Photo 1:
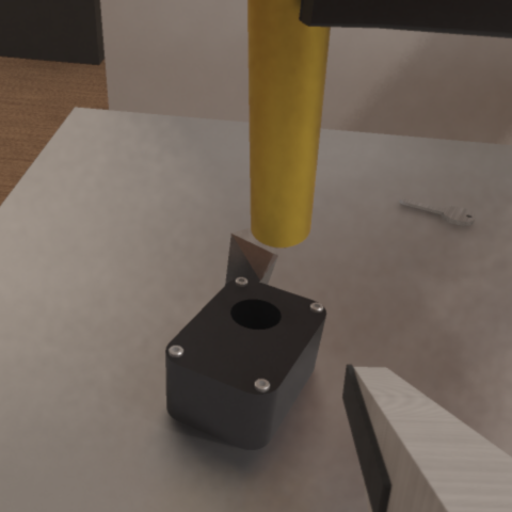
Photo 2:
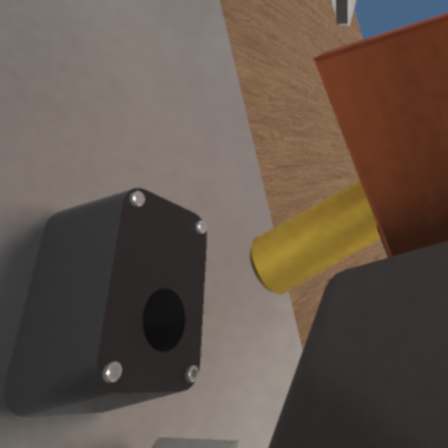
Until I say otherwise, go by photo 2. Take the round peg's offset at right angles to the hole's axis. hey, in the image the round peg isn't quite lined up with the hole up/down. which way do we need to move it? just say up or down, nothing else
down
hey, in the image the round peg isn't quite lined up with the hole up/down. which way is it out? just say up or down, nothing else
up
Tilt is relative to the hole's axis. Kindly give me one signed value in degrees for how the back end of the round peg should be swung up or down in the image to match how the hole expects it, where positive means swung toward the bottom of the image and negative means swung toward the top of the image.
+13°
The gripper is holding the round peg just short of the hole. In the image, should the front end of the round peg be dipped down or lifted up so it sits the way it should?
up
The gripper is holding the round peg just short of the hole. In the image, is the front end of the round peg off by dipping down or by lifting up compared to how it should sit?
down
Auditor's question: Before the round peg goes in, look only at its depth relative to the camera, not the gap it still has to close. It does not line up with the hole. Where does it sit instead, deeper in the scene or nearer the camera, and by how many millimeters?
Nearer the camera, 5.6 mm
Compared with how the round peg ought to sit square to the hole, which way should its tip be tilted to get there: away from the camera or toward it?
Away from the camera
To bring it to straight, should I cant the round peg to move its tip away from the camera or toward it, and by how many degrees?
Tip away from the camera, 4°
